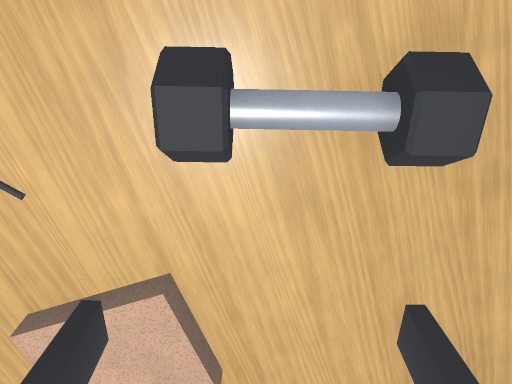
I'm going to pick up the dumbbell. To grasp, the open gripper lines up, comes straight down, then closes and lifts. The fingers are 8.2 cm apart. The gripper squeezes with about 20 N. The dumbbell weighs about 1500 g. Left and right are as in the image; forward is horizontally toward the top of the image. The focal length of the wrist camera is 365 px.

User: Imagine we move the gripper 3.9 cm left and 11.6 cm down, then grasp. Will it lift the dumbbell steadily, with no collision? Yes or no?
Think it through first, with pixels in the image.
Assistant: Open fingertips: [113, 170] and [258, 172]
Their height above the table: 6.3 cm
Way in: clear.
Between the pads: nothing. They close 1.0 cm short of it.
Answer: No
